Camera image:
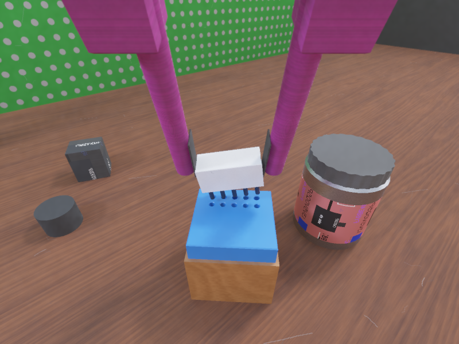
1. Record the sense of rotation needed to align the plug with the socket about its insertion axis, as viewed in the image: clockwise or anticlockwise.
clockwise
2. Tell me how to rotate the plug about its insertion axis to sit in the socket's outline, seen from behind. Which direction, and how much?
Clockwise, 3.2 degrees
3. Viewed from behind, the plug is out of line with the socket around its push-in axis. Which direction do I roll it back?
Clockwise
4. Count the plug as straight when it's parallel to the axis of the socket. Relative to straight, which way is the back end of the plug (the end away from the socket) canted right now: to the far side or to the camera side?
Camera side
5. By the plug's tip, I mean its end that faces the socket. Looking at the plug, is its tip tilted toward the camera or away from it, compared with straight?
away
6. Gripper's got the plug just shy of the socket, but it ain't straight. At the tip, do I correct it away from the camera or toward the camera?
Toward
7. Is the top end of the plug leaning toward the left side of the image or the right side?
Left side
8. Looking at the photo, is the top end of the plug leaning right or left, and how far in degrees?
Left, 8.6°
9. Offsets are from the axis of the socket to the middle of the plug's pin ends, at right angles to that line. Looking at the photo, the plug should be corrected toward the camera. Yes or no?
Yes
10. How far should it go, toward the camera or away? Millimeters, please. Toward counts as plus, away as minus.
+2.9 mm
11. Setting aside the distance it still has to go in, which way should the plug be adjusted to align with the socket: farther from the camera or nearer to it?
Nearer
